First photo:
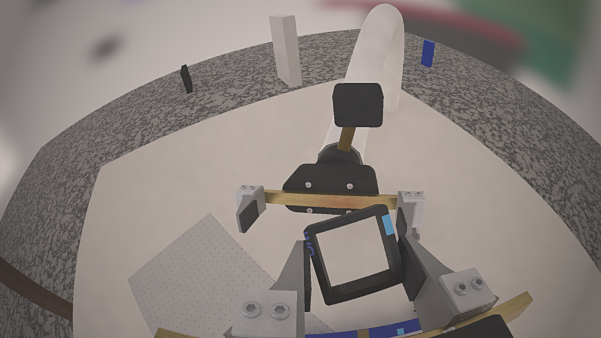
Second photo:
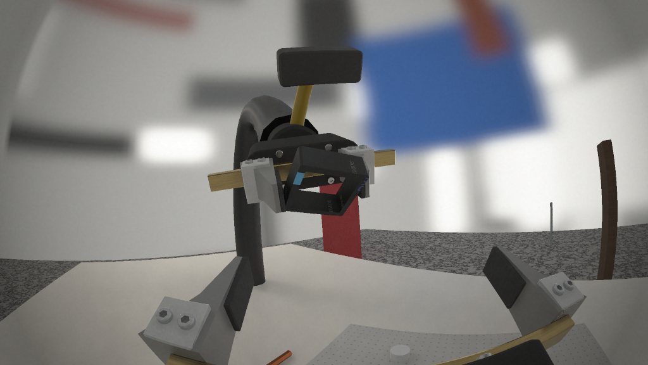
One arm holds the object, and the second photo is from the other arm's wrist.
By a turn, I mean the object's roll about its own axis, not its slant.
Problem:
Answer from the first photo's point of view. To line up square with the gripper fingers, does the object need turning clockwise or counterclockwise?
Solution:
clockwise
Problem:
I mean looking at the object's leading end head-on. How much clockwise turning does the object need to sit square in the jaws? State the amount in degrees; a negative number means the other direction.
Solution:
-16
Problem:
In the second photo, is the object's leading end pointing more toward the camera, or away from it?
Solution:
toward
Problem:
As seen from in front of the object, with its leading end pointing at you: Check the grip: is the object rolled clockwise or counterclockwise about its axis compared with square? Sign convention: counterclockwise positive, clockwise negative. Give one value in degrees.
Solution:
-16
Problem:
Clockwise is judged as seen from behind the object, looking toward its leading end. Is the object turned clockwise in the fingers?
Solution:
no
